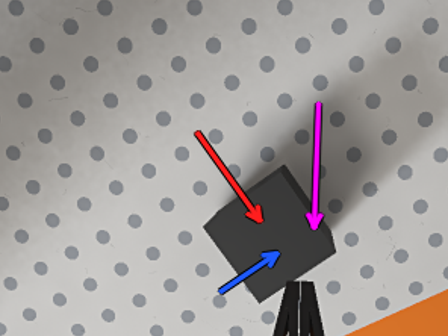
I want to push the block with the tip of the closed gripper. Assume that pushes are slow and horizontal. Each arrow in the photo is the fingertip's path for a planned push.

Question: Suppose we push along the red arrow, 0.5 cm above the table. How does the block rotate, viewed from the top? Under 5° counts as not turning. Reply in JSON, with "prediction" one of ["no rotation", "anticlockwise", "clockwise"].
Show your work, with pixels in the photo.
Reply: The push goes from (197, 133) to (259, 220).
In the photo, it goes mostly down.
The center of mass is at (272, 229). Projected to the push's height, it's at (274, 222).
The push's line passes left of the center of mass.
Pushing down, left of the center of mass, turns it counterclockwise.
Answer: {"prediction": "anticlockwise"}
